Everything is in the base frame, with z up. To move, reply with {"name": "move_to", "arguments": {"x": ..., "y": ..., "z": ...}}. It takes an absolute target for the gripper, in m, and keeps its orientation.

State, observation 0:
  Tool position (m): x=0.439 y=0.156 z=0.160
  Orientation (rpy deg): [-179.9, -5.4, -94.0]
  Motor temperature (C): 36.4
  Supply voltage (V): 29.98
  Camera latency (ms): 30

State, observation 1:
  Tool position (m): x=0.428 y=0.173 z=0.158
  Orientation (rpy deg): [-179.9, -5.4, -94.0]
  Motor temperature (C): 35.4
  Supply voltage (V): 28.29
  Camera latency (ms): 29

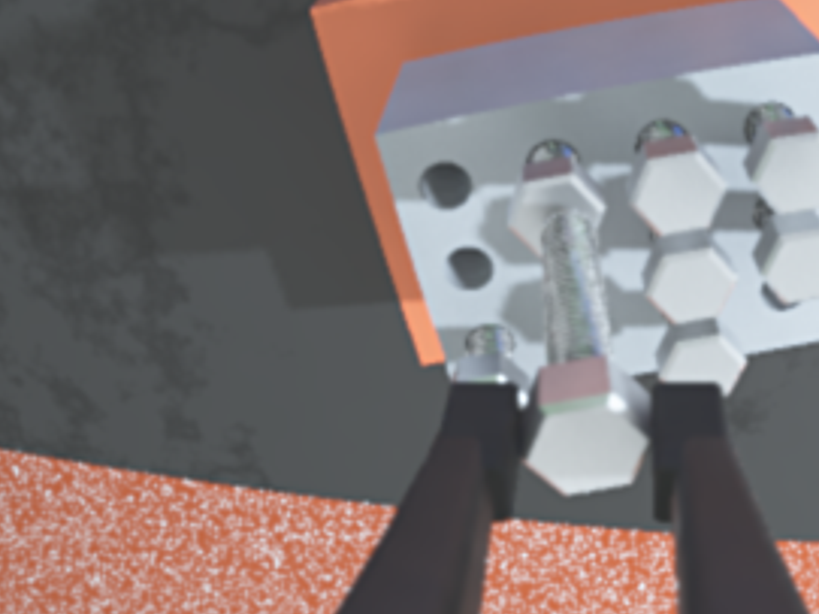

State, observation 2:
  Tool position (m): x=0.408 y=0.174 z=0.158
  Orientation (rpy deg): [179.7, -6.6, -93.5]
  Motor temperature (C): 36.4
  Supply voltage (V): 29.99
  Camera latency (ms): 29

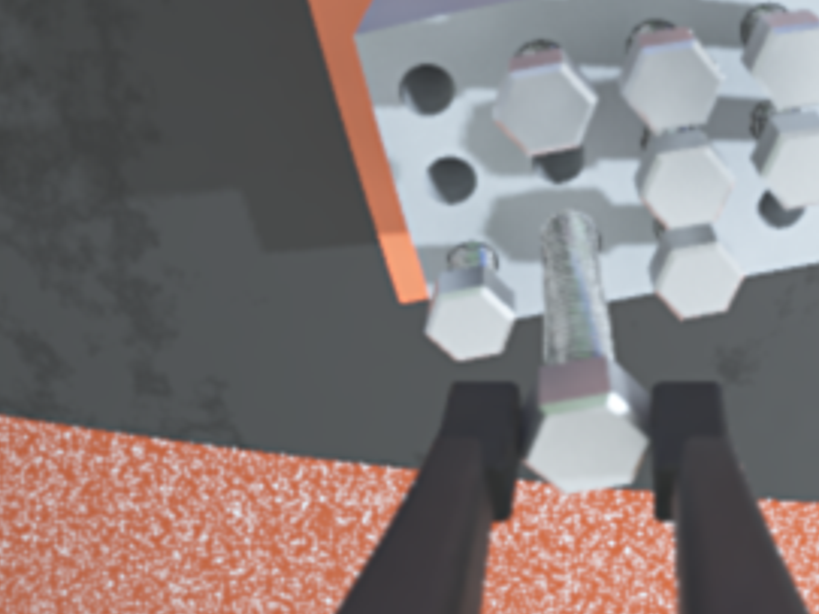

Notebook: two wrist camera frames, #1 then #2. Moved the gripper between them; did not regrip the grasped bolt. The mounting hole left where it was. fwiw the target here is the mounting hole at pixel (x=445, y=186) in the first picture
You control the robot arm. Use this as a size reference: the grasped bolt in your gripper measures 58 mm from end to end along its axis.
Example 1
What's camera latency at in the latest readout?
29 ms
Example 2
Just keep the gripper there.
{"name": "move_to", "arguments": {"x": 0.408, "y": 0.174, "z": 0.158}}
